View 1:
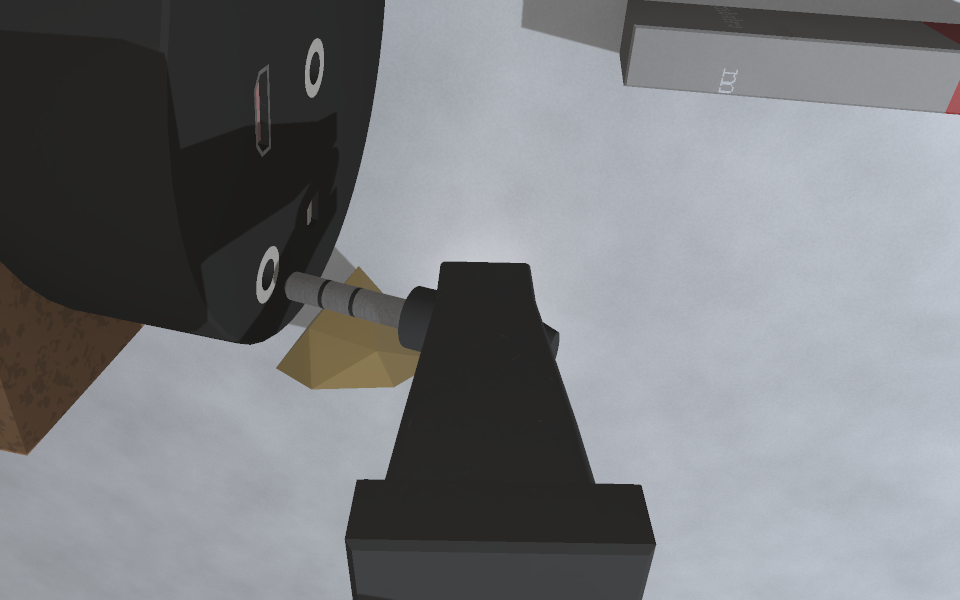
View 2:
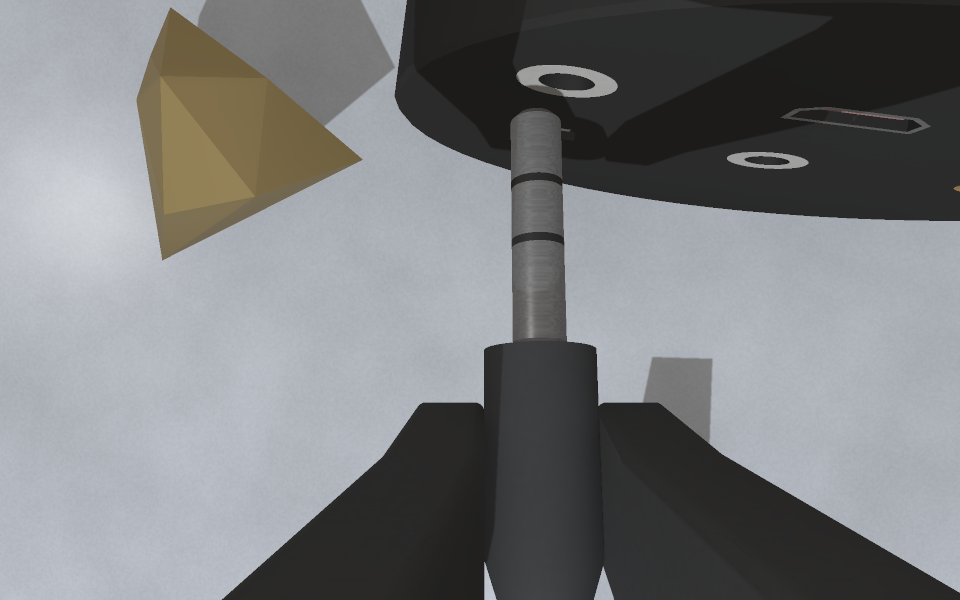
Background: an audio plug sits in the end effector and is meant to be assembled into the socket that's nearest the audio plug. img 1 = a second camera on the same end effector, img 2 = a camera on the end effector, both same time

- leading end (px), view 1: [290, 284]
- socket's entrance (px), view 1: [268, 274]
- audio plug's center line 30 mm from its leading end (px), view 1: [413, 316]
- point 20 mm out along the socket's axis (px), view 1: [359, 293]
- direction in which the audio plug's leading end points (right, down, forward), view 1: [-0.93, -0.23, 0.30]
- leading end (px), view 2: [535, 116]
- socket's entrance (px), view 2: [566, 82]
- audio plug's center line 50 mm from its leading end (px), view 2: [543, 529]
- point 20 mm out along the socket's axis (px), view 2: [544, 242]
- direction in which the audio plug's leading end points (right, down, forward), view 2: [0.00, -0.97, 0.23]
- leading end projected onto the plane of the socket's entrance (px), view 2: [539, 84]
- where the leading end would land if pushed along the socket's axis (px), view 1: [272, 281]
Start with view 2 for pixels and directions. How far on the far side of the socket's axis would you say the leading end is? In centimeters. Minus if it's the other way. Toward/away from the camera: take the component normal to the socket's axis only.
0.22
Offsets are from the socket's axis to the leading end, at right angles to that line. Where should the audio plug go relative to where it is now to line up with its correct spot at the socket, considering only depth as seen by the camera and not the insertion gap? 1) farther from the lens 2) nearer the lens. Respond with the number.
2
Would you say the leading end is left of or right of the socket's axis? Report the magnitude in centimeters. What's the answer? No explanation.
left, 0.33 cm
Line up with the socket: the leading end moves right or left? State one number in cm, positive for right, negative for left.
0.33
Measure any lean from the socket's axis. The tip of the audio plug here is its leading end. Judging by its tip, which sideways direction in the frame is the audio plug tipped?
Left
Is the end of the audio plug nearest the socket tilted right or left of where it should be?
left
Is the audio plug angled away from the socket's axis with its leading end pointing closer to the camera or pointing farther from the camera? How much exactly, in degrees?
farther, 15 degrees
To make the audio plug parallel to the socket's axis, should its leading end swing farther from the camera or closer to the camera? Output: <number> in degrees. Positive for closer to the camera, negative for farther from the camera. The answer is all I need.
15
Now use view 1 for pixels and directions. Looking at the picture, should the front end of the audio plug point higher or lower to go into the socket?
lower
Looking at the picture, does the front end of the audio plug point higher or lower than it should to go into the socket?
higher
